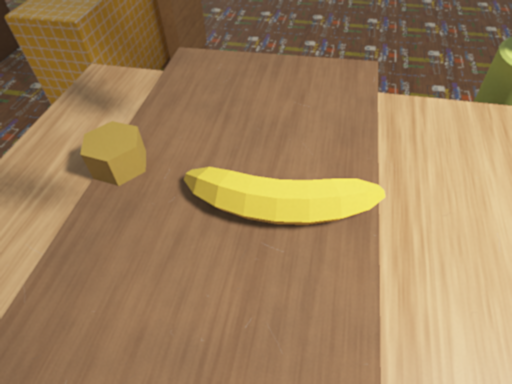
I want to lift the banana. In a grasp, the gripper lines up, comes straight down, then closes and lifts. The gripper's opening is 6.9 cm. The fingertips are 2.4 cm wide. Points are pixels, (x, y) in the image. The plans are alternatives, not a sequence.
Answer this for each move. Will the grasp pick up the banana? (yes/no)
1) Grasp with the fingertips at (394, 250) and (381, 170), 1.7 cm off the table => no
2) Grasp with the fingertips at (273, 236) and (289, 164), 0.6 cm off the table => yes
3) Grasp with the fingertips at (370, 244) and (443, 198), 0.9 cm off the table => no
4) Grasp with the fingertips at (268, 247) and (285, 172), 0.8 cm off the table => yes
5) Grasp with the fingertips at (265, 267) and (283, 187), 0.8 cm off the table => yes
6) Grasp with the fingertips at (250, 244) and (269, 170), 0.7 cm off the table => yes
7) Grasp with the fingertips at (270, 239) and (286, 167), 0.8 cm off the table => yes
